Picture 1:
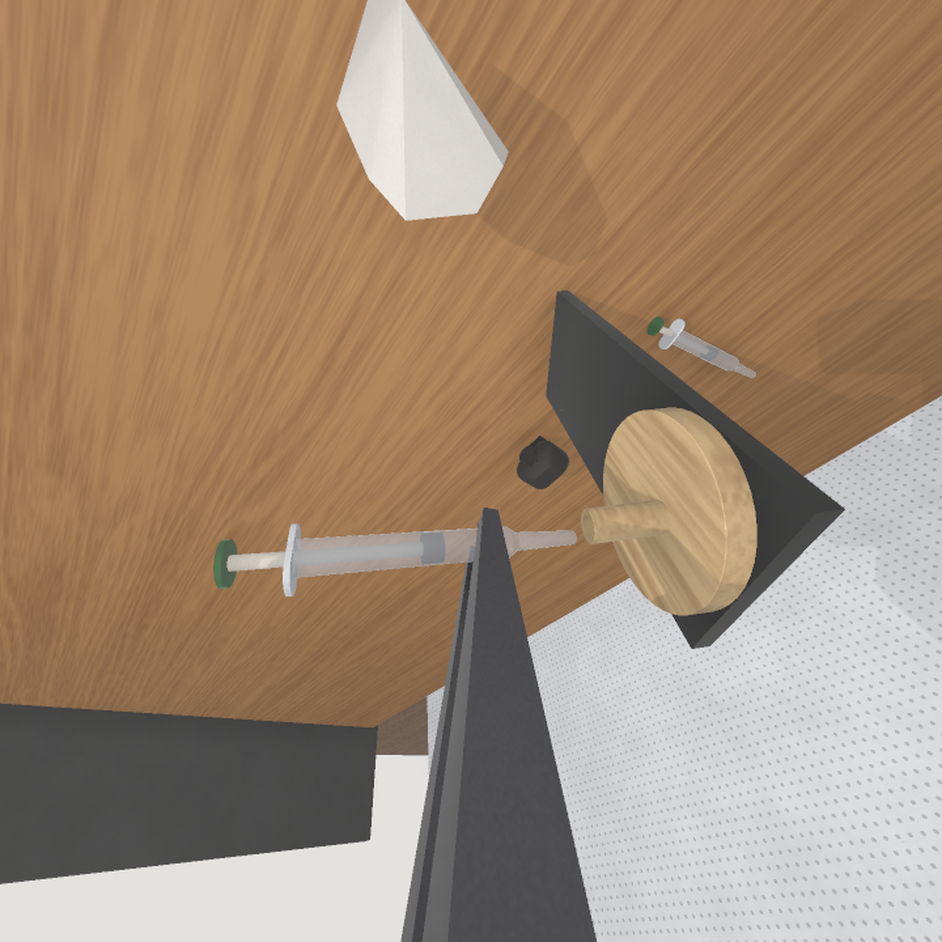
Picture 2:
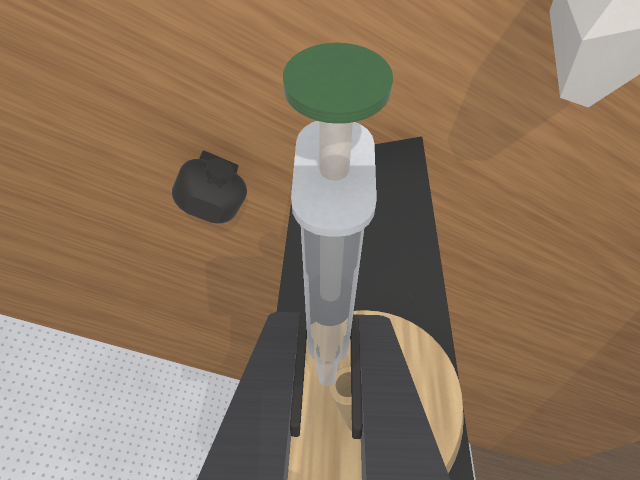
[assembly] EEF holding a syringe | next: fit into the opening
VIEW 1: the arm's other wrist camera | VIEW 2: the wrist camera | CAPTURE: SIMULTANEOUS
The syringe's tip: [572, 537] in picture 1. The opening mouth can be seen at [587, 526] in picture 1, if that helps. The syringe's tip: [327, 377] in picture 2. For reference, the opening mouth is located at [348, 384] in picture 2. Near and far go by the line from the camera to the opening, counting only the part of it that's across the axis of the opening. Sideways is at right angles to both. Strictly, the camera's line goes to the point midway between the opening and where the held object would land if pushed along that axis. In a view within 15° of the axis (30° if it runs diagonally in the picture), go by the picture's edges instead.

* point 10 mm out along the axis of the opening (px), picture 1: [558, 530]
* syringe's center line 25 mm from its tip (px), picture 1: [506, 542]
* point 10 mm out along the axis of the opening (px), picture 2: [341, 368]
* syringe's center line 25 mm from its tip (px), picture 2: [328, 344]
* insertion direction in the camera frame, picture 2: [0.24, 0.65, 0.72]
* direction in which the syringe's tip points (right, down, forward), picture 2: [0.00, 0.56, 0.83]
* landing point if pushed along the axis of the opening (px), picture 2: [330, 384]
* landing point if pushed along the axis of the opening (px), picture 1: [584, 535]
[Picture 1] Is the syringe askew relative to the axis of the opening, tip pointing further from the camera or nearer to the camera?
further
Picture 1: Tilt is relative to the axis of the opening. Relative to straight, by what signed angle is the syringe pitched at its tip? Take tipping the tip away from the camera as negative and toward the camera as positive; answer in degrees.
-16°
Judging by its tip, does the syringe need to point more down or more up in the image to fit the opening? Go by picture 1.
up
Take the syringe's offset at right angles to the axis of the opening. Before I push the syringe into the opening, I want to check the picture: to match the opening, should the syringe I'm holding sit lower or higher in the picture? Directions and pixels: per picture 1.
higher
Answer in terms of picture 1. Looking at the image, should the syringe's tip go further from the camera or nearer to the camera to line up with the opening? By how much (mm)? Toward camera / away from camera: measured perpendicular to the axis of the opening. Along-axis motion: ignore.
nearer, 4.6 mm
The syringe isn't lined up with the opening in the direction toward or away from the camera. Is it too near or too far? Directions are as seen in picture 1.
Too far
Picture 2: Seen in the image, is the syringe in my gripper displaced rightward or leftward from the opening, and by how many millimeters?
Leftward, 4.7 mm
